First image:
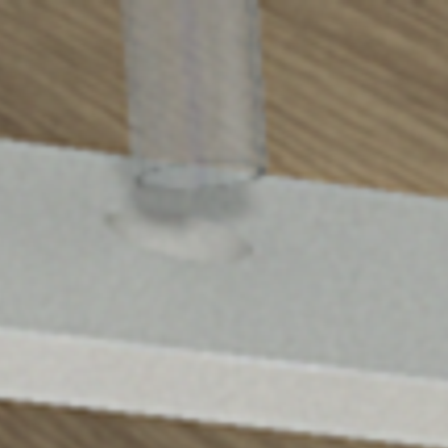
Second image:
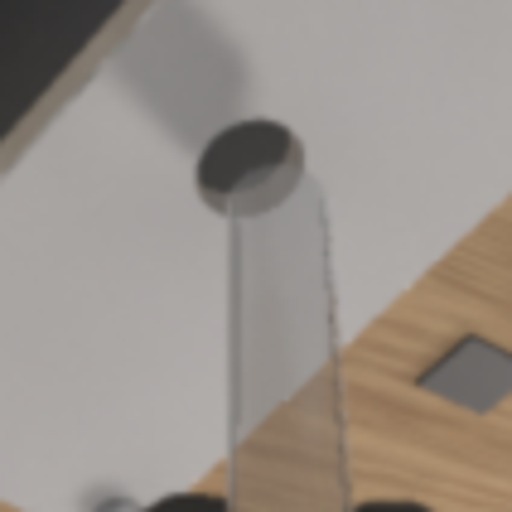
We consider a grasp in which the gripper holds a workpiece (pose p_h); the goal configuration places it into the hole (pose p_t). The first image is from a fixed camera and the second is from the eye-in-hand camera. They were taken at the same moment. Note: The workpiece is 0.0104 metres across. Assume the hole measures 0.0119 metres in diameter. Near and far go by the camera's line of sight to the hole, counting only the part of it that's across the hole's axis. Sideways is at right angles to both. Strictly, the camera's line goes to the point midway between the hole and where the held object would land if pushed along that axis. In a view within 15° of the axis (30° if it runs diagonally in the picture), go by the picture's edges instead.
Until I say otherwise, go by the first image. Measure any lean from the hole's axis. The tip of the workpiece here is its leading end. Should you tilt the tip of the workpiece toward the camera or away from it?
away

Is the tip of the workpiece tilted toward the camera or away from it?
toward

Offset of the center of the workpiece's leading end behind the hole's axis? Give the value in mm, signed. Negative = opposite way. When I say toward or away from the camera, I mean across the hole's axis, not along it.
-1.8

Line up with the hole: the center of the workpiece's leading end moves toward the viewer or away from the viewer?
Away

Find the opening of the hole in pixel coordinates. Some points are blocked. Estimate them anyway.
(179, 235)

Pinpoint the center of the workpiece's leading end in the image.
(200, 175)

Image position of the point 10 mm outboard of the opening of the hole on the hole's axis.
(205, 108)

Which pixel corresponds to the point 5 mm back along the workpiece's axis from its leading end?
(196, 108)

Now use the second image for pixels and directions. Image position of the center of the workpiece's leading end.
(278, 206)

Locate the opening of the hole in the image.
(250, 169)

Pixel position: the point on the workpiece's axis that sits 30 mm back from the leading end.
(287, 426)

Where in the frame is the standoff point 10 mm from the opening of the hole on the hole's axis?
(278, 223)

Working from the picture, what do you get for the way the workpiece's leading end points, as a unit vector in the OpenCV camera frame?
[0.01, -0.74, 0.68]

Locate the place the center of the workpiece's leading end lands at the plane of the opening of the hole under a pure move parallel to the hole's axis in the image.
(263, 178)

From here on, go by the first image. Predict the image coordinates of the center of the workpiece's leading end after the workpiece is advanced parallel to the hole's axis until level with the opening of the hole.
(186, 243)
